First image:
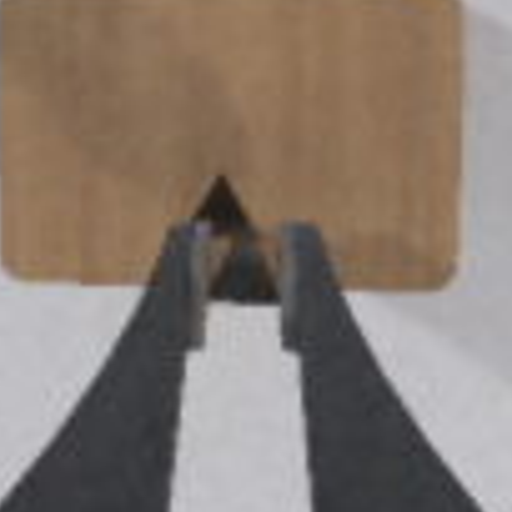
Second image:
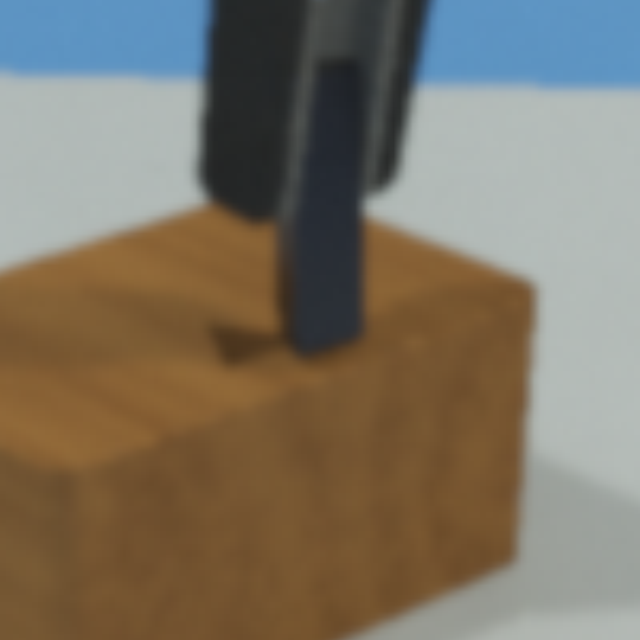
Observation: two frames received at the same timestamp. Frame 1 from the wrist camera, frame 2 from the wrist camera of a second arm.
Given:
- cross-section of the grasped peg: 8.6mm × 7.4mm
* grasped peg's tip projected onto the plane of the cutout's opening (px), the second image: (312, 353)
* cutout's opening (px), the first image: (221, 216)
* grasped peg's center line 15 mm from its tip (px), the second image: (310, 185)
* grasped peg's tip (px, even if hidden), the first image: (243, 260)
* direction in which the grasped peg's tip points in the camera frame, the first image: [-0.01, 0.03, 1.00]
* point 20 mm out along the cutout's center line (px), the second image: (250, 135)
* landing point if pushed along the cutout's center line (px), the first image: (244, 259)
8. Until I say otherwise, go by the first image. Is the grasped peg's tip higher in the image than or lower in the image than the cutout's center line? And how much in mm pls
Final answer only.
5.7 mm lower
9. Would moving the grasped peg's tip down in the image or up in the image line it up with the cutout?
up
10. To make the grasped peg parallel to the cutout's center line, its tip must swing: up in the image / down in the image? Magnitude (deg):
7° up
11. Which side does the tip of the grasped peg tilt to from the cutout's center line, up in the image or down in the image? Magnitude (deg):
7° down
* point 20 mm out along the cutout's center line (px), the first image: (207, 247)
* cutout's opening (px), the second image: (248, 343)
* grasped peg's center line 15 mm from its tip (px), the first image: (243, 272)
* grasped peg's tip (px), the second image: (312, 346)
